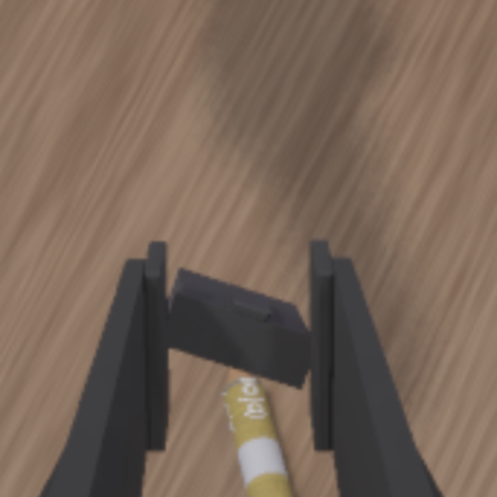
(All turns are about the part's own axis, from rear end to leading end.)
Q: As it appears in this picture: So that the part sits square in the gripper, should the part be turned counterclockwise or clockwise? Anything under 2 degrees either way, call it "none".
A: Counterclockwise

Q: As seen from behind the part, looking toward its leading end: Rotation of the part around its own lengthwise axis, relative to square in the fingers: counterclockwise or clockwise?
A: Clockwise

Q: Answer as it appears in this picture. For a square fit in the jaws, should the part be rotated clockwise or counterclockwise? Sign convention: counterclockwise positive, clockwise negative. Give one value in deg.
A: 19
